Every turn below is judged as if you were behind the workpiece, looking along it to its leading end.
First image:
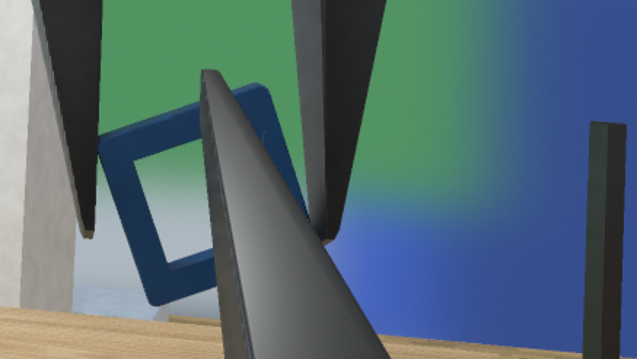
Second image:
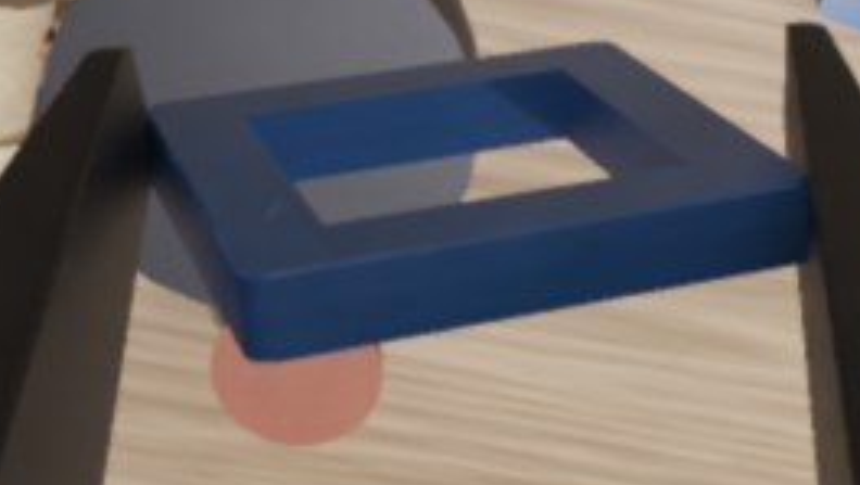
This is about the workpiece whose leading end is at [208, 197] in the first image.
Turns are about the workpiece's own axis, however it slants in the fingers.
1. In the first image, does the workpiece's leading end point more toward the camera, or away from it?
Toward

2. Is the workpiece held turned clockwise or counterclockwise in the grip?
Clockwise

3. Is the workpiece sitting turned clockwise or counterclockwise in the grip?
Clockwise
